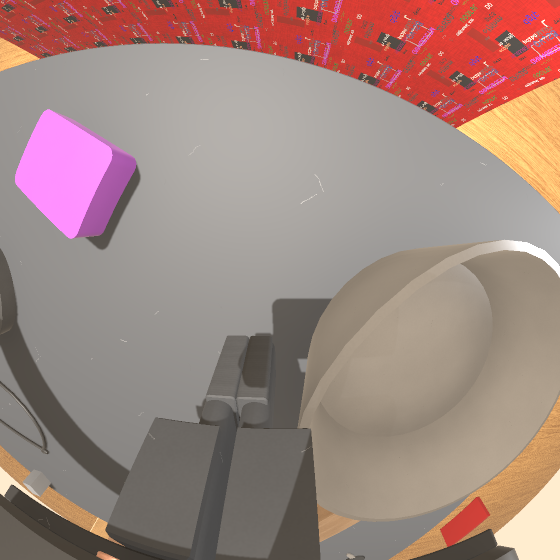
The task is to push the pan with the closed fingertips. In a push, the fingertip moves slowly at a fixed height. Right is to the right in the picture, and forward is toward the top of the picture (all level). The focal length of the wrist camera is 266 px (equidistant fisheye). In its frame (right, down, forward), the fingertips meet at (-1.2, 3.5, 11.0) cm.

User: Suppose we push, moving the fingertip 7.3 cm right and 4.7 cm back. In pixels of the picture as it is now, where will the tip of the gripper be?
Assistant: (393, 430)

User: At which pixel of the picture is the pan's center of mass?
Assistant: (424, 386)

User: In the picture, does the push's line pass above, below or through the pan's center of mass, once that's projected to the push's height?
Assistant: Below it

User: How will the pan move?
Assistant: It slides, and turns counterclockwise by about 25° (seen from above).
